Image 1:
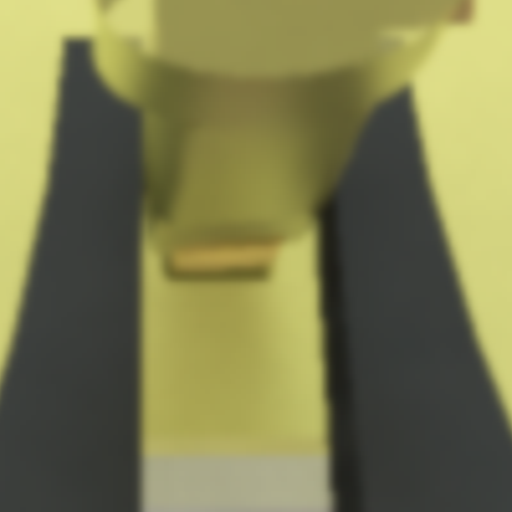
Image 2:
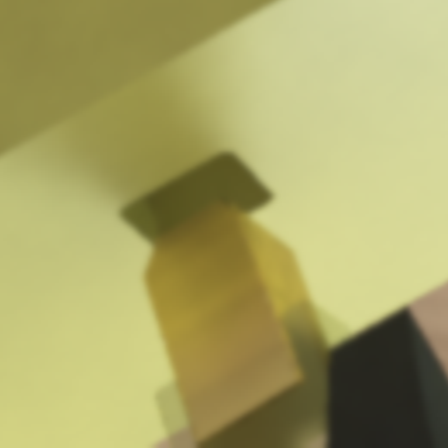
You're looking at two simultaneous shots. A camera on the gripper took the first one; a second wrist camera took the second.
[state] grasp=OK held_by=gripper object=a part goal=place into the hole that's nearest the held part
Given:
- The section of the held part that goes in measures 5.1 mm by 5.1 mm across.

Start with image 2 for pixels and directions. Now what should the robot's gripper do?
Twist the part 5° clockwise, as seen from its tail end. Then guide it straight in.

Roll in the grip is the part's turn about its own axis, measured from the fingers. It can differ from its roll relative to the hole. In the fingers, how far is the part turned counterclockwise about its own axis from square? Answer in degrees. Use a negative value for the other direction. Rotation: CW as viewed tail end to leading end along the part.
6

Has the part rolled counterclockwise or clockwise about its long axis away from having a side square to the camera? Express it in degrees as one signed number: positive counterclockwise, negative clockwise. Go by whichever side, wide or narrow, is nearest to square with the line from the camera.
20
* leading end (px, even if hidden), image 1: [219, 219]
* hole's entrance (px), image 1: [218, 225]
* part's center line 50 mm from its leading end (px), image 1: [270, 24]
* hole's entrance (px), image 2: [198, 205]
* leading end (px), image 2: [208, 232]
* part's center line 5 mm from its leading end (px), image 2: [244, 337]
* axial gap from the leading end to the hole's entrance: 1.3 mm
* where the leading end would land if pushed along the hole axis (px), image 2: [198, 206]
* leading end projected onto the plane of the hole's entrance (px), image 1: [218, 223]
